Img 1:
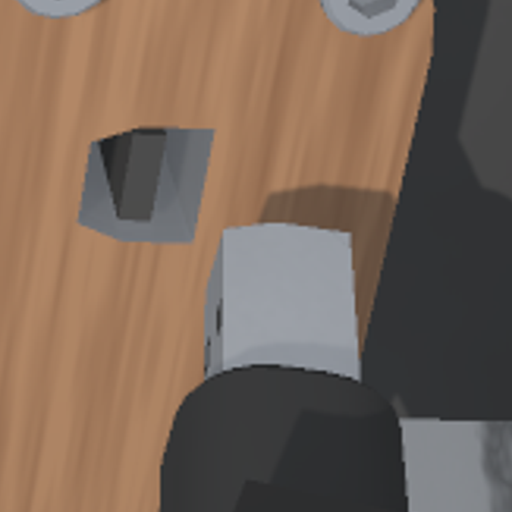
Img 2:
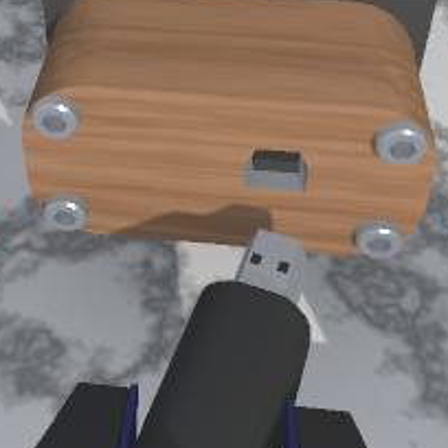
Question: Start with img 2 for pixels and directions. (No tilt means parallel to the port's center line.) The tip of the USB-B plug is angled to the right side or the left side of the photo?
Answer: It is angled to the right side.

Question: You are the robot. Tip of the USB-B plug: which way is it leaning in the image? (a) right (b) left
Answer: a

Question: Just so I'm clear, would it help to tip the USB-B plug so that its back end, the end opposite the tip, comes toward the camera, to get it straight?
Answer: No

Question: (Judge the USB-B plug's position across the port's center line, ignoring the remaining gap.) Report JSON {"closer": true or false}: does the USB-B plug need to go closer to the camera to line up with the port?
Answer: {"closer": true}

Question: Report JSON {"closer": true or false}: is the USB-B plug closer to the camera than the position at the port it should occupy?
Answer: {"closer": false}

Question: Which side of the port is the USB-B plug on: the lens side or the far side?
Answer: the far side
